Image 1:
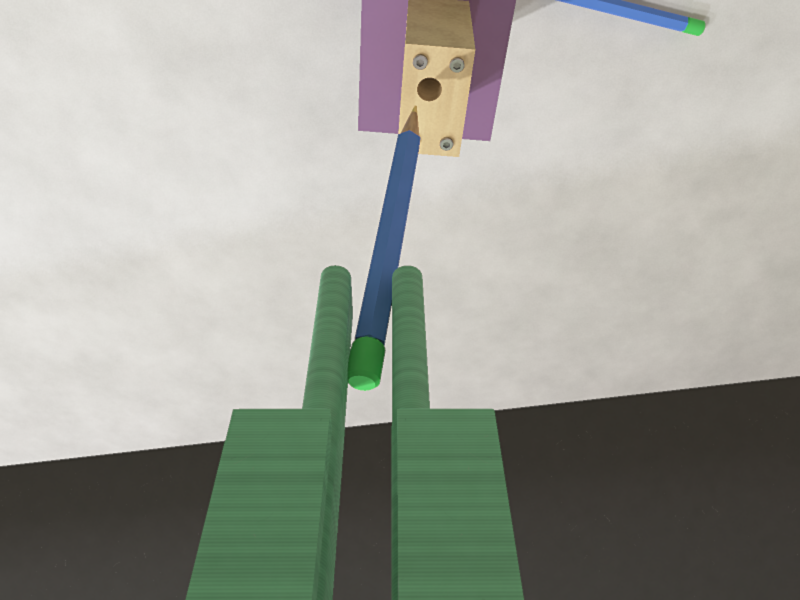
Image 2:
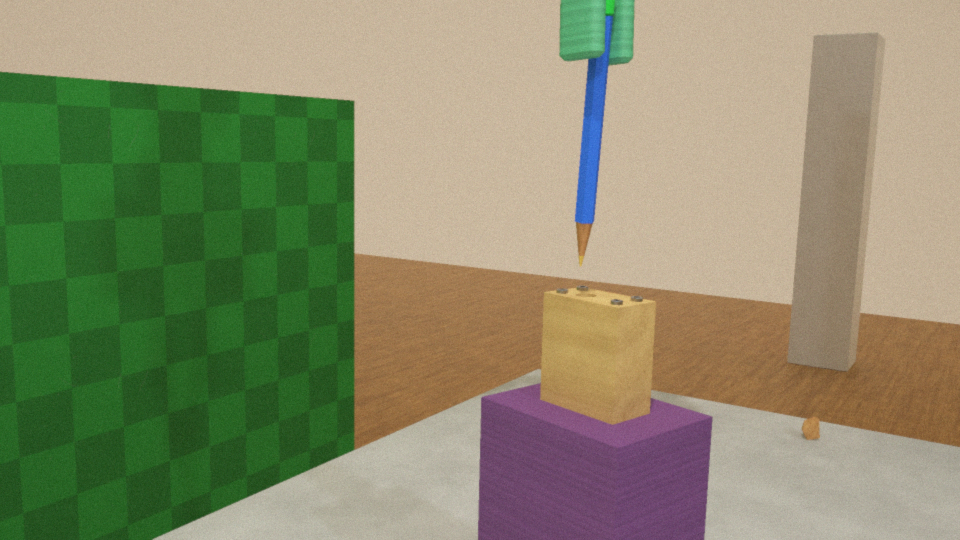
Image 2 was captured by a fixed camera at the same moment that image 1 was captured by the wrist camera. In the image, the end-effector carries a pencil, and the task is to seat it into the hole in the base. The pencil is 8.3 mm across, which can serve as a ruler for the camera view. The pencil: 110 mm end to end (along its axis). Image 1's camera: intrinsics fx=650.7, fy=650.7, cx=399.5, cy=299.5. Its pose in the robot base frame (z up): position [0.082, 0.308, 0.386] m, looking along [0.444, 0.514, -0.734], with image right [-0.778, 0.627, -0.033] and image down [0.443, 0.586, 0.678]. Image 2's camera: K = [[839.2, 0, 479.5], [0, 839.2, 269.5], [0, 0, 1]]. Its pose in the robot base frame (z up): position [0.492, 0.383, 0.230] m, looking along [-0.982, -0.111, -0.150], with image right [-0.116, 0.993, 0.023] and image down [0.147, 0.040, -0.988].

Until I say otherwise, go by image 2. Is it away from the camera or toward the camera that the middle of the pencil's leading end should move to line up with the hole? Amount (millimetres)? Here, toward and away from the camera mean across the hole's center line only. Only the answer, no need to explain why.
3.7 mm away
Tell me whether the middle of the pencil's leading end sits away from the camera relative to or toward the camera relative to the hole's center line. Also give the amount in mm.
3.7 mm toward
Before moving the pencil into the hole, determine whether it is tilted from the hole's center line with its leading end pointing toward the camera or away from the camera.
away
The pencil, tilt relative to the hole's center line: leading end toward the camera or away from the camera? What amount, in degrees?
9° away
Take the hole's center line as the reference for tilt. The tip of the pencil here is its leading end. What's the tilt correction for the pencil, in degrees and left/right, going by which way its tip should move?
3° right
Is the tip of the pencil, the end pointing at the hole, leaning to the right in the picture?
No
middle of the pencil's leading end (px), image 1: (415, 106)
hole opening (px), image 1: (429, 89)
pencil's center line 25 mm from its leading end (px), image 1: (406, 152)
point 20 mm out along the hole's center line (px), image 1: (429, 116)
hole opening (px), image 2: (586, 295)
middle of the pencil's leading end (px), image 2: (580, 266)
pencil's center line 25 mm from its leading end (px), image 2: (585, 207)
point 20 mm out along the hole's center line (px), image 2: (588, 248)
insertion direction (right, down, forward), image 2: [-0.02, 0.99, 0.15]
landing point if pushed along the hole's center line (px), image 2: (579, 296)
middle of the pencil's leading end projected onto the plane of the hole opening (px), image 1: (416, 89)
